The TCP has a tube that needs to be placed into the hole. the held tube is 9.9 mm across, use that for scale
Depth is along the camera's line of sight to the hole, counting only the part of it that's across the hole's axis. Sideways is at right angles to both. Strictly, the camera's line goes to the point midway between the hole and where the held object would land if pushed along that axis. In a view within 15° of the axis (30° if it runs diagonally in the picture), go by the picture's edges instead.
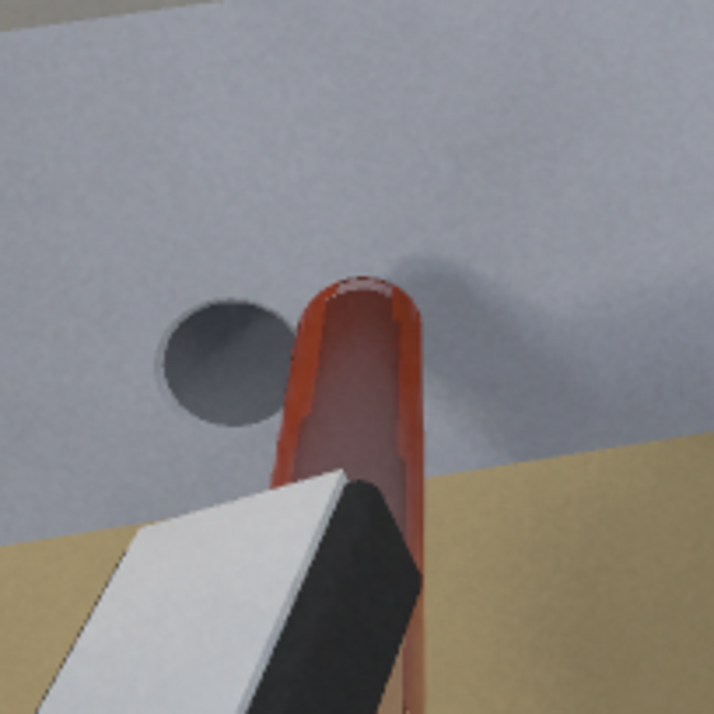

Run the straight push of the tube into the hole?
Not yet. Tilt the tube's back end 4° left and 9° away from the camera, pivoting on its tip. Shift the tube 8.8 mm left and 14.7 mm away from the camera. Then slide it straight in.
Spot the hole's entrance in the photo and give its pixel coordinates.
(232, 367)
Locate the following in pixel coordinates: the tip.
(360, 334)
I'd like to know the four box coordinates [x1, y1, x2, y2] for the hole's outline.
[162, 305, 301, 430]
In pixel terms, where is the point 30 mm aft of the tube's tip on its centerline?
(348, 472)
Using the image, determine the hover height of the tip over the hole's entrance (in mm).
16.3 mm
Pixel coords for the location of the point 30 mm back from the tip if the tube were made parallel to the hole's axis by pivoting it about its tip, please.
(294, 528)
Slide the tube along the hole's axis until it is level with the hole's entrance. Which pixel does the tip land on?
(388, 251)
